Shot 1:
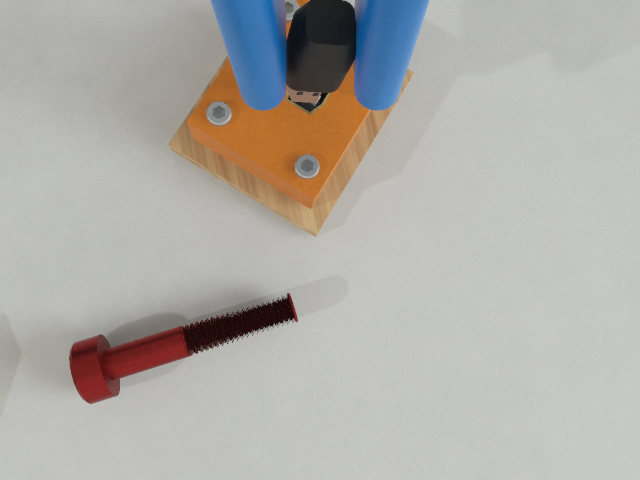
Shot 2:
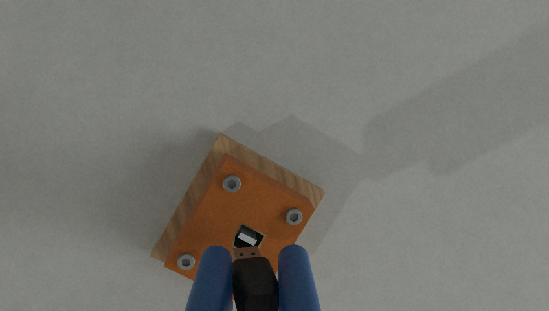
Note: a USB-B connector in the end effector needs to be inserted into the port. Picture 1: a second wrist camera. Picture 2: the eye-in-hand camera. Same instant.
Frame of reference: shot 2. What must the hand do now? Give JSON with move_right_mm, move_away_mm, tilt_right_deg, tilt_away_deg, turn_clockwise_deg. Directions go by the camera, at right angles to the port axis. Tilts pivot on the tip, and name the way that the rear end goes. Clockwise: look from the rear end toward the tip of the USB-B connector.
{"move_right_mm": 1.6, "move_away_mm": -2.2, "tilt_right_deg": -5, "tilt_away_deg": -2, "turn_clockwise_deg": 31}
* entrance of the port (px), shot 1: [307, 92]
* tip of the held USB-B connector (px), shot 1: [304, 87]
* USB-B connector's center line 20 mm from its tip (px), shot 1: [319, 50]
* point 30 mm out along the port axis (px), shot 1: [317, 33]
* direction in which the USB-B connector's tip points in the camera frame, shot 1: [-0.17, 0.11, 0.98]
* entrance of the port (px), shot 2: [247, 240]
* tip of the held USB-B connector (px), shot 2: [245, 257]
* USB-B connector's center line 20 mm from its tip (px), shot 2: [254, 286]
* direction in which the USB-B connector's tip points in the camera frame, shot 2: [-0.20, -0.23, 0.95]
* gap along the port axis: 9 mm
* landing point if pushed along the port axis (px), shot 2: [243, 246]
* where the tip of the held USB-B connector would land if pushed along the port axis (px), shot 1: [301, 101]

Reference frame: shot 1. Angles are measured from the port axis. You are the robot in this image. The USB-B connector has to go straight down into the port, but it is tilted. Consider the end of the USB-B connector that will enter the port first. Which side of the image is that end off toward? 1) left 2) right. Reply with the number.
1

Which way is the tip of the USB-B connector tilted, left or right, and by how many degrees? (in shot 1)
Left, 5 degrees

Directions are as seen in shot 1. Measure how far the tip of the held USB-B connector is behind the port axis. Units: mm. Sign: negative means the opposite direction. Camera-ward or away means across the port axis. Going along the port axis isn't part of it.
-2

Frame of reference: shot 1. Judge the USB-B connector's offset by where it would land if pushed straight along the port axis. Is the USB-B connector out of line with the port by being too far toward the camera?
Yes

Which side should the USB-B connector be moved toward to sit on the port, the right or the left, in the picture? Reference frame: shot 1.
right

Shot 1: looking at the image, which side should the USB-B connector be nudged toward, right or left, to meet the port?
right
